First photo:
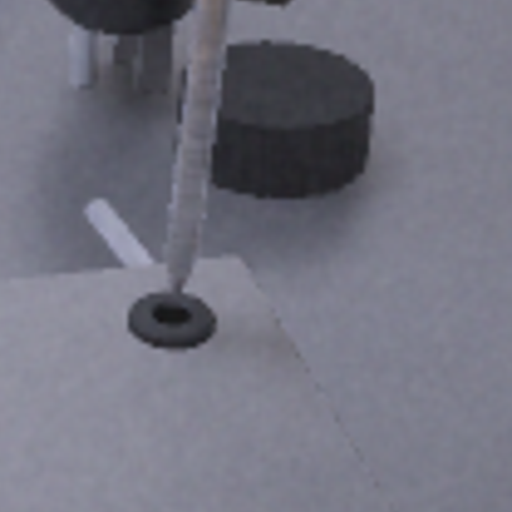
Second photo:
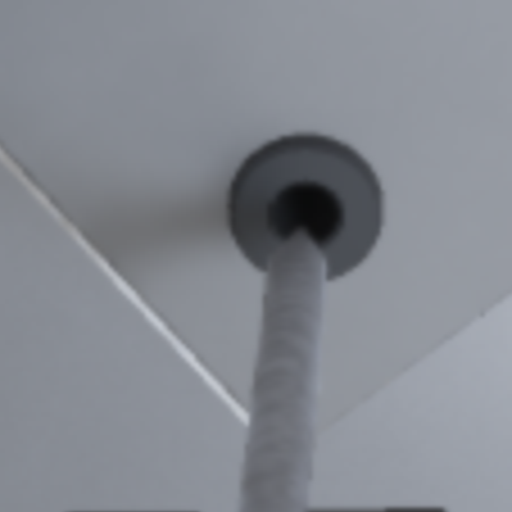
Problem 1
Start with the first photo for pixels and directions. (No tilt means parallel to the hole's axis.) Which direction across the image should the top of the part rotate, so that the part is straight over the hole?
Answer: Left

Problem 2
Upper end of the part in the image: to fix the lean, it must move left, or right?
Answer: left
